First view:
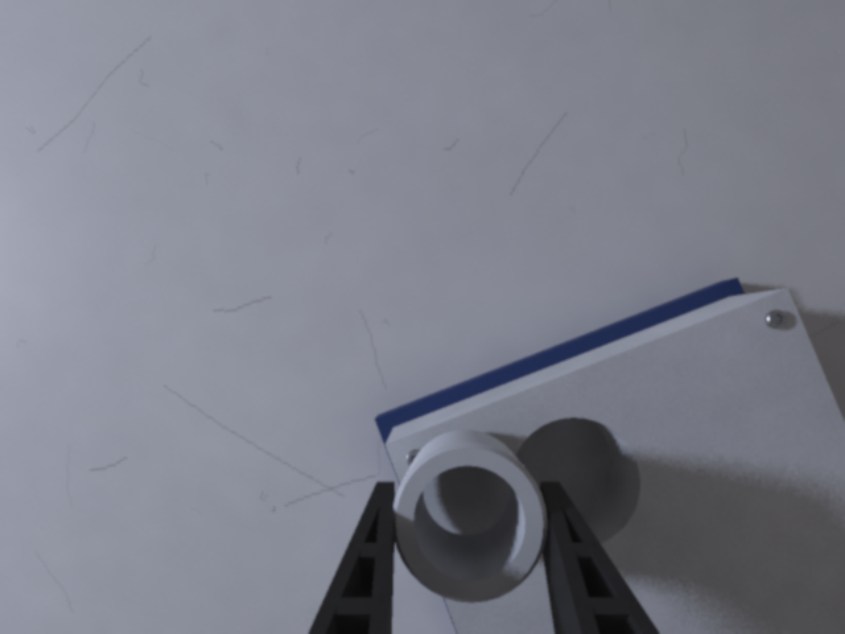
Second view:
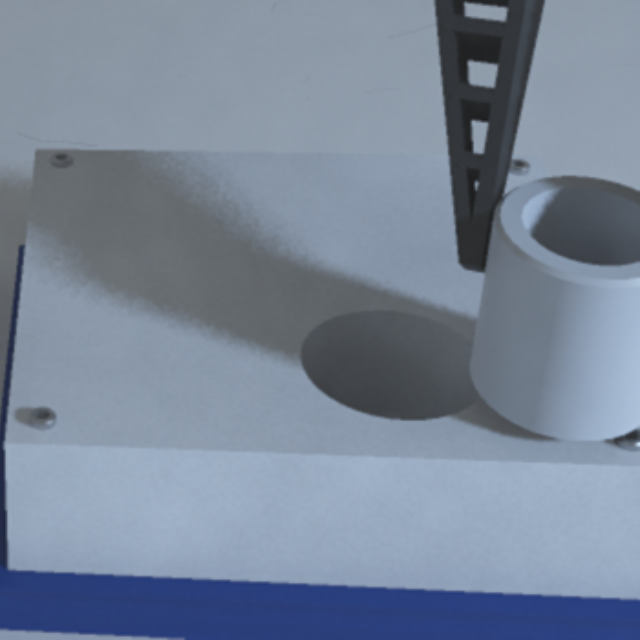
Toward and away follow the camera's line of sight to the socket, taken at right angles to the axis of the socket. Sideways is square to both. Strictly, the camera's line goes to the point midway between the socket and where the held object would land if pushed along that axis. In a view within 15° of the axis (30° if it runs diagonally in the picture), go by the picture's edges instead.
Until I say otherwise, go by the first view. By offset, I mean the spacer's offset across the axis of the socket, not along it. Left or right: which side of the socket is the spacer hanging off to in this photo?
left
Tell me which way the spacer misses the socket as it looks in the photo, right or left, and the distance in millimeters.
Left, 22.0 millimeters
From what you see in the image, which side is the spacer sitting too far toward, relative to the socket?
The left
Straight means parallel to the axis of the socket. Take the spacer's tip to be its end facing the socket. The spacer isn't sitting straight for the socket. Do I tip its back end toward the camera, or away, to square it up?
Away
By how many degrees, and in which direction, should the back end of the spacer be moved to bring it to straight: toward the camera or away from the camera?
5°, away from the camera
